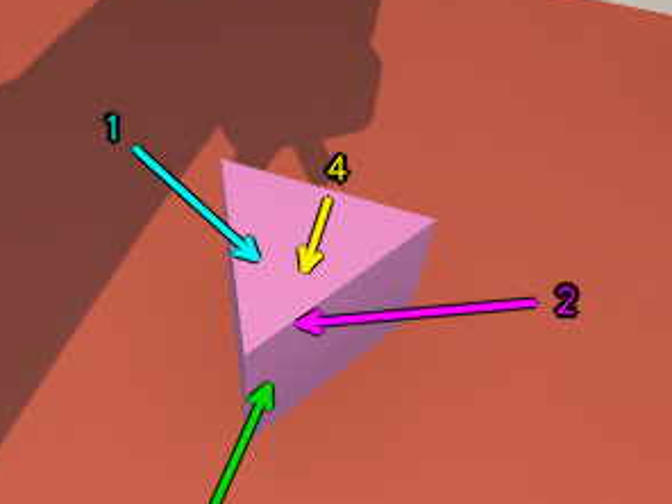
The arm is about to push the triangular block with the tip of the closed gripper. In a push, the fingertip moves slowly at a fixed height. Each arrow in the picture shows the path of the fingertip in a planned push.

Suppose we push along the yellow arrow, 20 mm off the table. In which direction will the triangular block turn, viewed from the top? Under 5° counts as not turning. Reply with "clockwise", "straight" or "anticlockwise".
straight
